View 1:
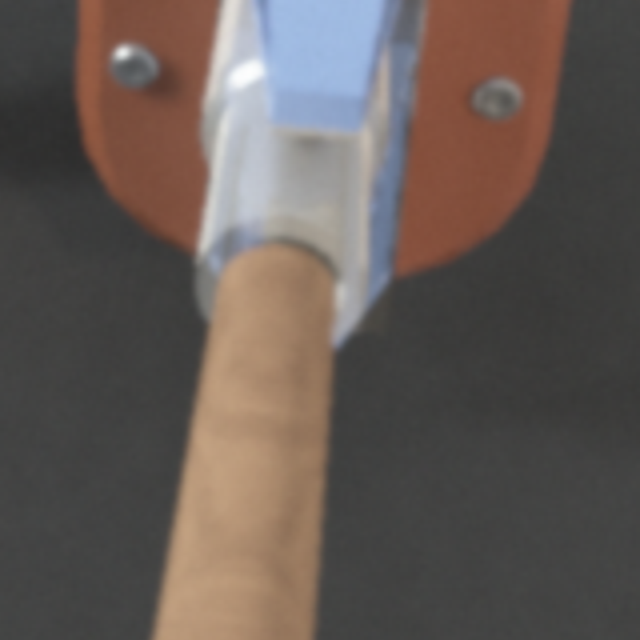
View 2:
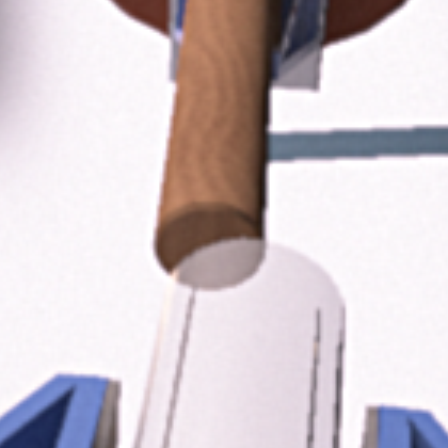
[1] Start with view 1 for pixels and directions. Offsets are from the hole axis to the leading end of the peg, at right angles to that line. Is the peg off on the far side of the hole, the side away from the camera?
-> No
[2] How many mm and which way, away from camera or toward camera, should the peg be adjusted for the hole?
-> 3.8 mm away from the camera.
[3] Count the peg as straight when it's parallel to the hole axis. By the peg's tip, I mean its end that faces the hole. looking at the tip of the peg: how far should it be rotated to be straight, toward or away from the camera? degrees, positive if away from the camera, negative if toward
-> -3°
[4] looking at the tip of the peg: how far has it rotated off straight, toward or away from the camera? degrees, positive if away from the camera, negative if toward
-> +3°
